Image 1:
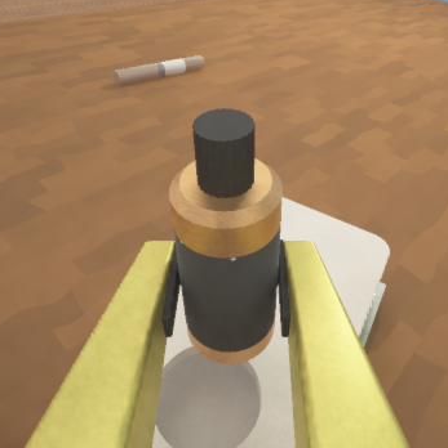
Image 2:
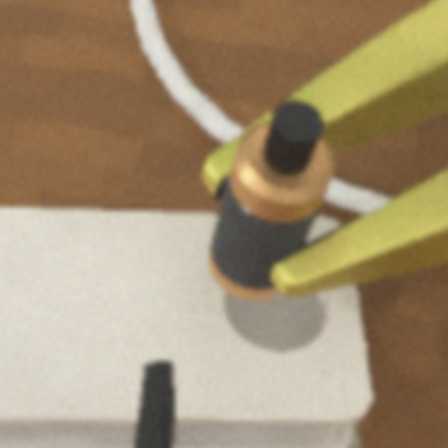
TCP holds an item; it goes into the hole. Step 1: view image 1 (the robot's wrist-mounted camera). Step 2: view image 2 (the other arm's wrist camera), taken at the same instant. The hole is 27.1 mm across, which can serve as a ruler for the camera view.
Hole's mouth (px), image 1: (207, 394)
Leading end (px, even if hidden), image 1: (231, 326)
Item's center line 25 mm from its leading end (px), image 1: (228, 256)
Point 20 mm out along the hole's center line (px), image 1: (207, 350)
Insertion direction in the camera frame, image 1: [-0.06, 0.83, 0.56]
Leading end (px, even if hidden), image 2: (249, 265)
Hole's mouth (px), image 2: (276, 305)
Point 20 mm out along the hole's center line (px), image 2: (290, 262)
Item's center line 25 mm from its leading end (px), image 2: (268, 209)
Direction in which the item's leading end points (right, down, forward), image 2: [-0.15, 0.53, 0.83]
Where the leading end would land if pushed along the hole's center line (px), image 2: (239, 302)
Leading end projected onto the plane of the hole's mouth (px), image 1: (228, 364)
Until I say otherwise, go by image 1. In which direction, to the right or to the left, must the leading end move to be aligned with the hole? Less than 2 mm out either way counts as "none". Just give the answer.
Left
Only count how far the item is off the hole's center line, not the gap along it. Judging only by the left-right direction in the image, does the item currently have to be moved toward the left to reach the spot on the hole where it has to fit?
Yes
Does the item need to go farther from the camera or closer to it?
Closer to the camera, by 7.8 mm.
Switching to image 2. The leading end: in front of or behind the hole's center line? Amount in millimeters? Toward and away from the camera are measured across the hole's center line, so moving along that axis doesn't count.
2.4 mm in front
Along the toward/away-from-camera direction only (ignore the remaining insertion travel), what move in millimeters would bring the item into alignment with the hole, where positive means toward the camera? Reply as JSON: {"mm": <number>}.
{"mm": -2.4}
